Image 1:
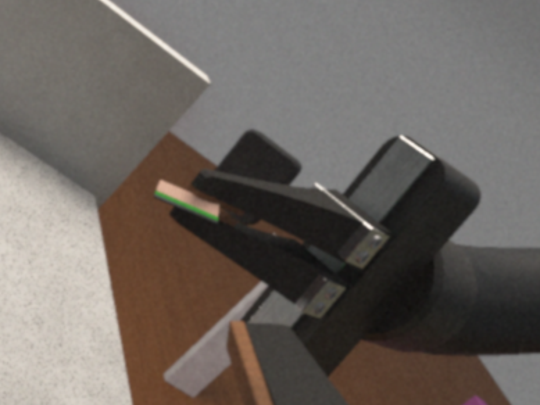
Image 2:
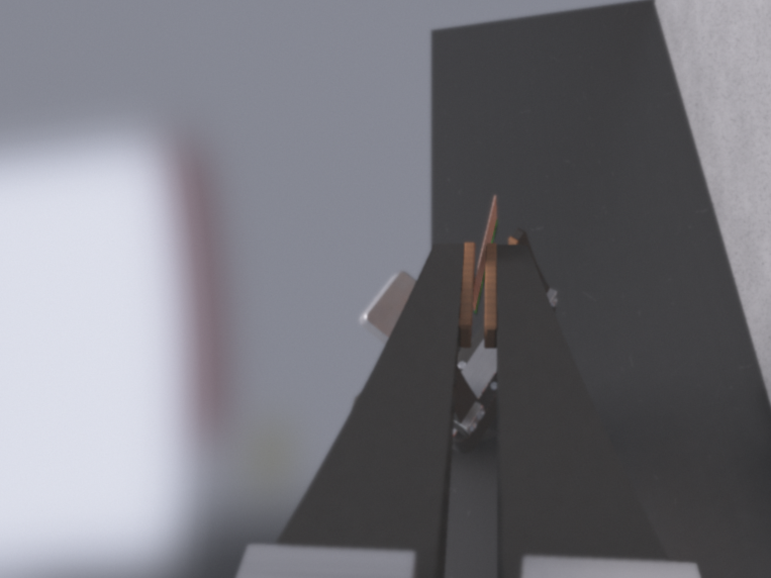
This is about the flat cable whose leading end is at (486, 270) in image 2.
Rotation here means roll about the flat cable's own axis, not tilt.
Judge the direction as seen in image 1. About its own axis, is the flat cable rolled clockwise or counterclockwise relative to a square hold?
counterclockwise

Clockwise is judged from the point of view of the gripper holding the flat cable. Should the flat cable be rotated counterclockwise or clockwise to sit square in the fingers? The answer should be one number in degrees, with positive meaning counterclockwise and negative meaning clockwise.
+11.9

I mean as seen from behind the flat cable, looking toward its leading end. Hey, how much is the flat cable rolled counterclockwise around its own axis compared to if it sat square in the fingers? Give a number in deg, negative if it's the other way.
-11.9
